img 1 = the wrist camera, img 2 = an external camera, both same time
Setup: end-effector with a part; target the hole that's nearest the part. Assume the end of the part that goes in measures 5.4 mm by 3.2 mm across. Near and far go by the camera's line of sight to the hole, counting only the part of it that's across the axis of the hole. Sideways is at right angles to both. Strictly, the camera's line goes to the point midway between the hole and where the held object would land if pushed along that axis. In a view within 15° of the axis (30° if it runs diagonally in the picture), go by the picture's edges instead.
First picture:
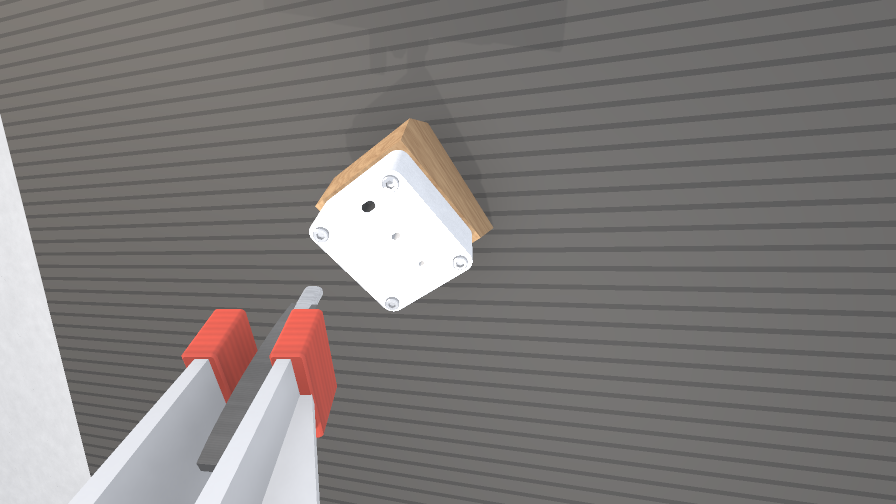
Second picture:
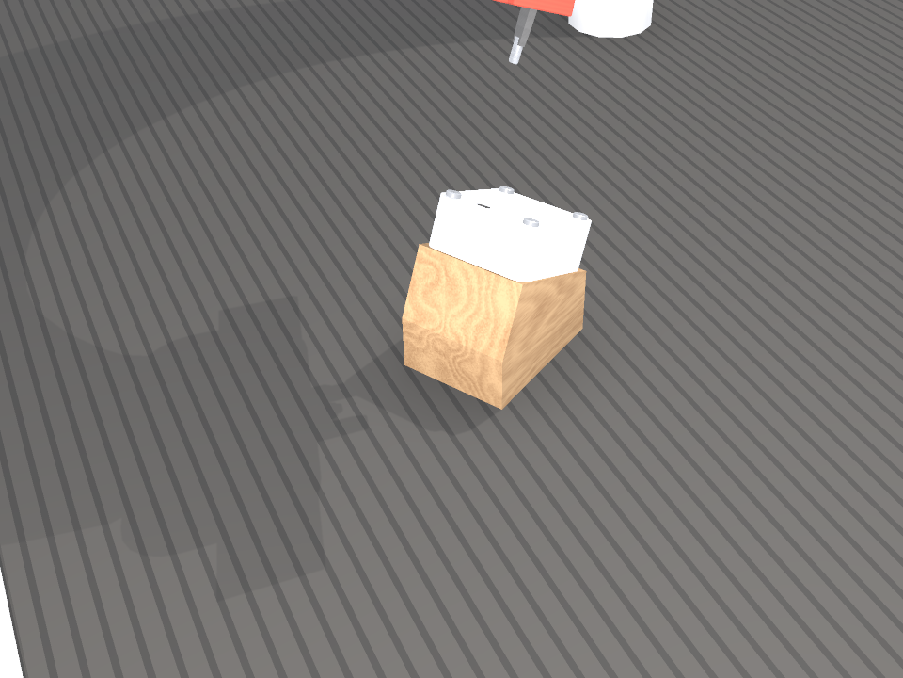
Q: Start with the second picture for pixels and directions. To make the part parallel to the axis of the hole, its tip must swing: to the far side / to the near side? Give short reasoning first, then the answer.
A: If it were straight, the part would be seen about 86° from end-on
It's seen about 84° from end-on
Its back end leans 86 - 84 = 2° to the near side, so its tip points to the far side
So: near side
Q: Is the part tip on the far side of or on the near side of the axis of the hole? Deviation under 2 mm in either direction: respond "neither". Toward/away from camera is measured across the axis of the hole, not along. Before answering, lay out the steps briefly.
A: The second picture: tip at (512, 62), hole at (483, 206)
The first picture: tip at (314, 289), hole at (368, 206)
Let g be the gap along the axis, d the offset away from the second picture's camera, and s the offset to the right in the second picture
s ≈ -2.5 mm
In the second picture it looks 59.5 mm out along the axis: 0.98 g + 0.19 d = 59.5
In the first picture it looks -4.4 mm across the axis (right is positive): 1.0 d + 0.04 s = -4.4
Solving: g = 61.5 mm, d = -4.3 mm
So: near side
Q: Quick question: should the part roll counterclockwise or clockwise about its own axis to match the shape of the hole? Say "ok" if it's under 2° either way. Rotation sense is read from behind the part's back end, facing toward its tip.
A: counterclockwise
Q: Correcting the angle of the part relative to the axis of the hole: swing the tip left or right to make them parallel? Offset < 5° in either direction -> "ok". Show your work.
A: Tip at (512, 62)
20 mm back along its center line: (527, 14)
If it were straight, that would be at (525, 13)
The difference has a component of 2.5 px right
At about 2.47 px/mm, that's 2.5 / 2.47 = 1.0 mm
Its back end leans asin(1.0 / 20) = 3° that way, so its tip points left
So: ok
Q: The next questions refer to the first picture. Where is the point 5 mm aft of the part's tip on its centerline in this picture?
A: (308, 301)
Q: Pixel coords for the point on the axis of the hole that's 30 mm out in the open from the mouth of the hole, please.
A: (351, 244)
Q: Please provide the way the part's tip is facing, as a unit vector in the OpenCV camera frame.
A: [0.09, -0.56, 0.82]
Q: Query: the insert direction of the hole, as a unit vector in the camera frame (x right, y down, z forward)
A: [0.04, -0.54, 0.84]
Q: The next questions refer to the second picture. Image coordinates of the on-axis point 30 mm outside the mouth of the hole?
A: (500, 137)
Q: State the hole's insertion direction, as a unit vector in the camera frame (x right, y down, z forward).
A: [-0.23, 0.92, 0.30]
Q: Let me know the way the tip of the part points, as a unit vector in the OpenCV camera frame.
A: [-0.27, 0.90, 0.34]
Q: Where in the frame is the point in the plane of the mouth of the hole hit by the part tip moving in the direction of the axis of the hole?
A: (477, 206)
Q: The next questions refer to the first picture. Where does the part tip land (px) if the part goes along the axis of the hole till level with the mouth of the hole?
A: (360, 197)
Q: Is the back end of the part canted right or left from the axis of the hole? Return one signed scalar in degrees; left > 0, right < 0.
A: 2
